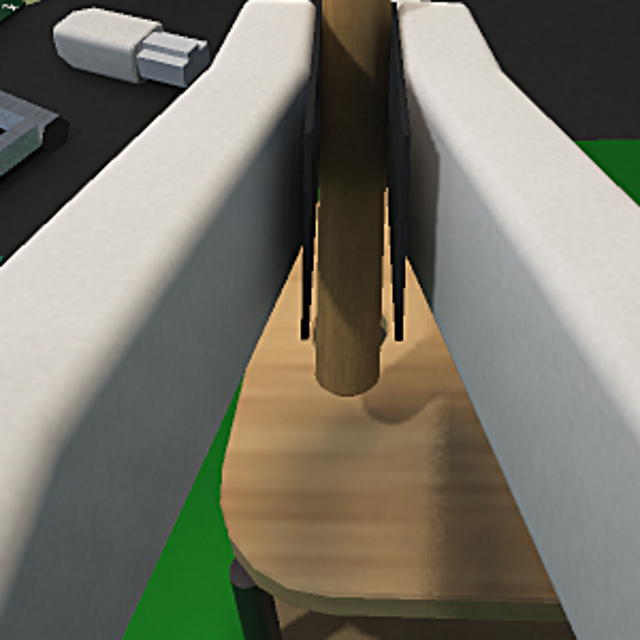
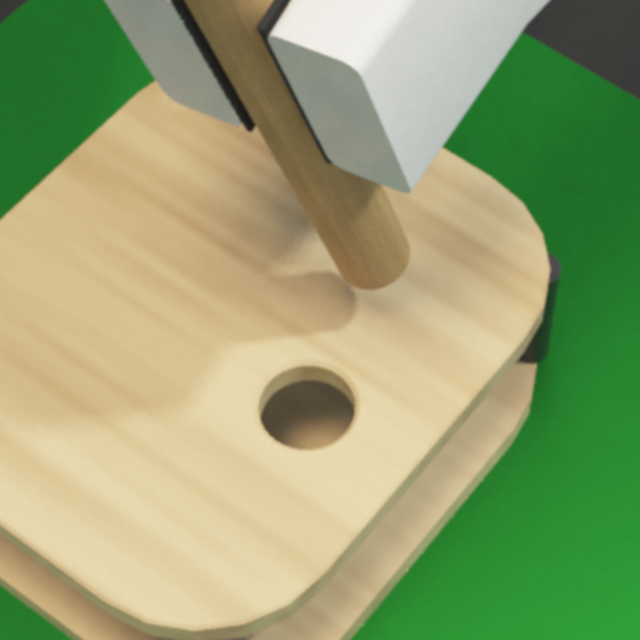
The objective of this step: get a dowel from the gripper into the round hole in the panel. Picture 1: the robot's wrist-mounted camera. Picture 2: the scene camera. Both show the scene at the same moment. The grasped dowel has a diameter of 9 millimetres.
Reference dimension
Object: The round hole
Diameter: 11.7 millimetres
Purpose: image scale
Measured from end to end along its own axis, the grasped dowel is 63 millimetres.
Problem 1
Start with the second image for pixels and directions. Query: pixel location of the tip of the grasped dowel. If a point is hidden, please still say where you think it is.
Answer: (375, 259)
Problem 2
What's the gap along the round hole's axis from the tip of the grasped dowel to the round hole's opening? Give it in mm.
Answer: 8.7 mm
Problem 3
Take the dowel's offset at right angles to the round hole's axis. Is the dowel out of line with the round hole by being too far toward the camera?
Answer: No
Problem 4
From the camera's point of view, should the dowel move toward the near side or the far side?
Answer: Toward the near side.
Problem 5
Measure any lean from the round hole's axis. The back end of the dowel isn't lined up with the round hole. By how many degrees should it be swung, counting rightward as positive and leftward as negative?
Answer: +13°
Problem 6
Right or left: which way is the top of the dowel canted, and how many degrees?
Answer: Left, 13 degrees
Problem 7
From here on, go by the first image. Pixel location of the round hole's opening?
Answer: (350, 328)
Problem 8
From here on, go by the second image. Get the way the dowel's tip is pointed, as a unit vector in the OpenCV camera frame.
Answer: [0.18, 0.34, 0.92]
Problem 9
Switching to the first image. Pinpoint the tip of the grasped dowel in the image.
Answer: (347, 380)
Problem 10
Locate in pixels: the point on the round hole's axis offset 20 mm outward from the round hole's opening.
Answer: (336, 231)
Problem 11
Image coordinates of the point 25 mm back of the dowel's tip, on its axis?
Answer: (351, 217)
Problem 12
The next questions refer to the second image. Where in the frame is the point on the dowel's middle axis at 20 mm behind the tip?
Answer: (332, 176)
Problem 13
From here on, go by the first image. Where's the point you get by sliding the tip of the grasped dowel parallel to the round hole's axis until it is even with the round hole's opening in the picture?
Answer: (353, 422)
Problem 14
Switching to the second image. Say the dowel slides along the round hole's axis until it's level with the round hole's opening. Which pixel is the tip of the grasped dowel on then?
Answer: (376, 300)
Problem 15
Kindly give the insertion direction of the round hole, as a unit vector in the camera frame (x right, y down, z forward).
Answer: [-0.04, 0.47, 0.88]
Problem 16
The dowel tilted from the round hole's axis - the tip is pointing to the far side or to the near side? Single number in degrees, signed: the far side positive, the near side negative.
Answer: 7
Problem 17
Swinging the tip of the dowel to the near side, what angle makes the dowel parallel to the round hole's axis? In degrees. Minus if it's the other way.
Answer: 7
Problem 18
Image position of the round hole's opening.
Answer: (306, 404)
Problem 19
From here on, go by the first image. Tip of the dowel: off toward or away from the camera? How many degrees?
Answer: Toward, 12°
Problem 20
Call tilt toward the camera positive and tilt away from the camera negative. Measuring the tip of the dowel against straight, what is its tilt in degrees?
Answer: +12°
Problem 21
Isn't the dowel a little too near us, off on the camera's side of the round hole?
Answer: Yes
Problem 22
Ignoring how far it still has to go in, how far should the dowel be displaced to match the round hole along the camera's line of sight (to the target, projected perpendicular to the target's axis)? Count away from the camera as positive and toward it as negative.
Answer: +17.0 mm
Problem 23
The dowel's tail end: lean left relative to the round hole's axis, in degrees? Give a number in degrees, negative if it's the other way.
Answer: -9
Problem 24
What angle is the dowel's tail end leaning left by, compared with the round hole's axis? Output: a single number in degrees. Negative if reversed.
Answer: -9
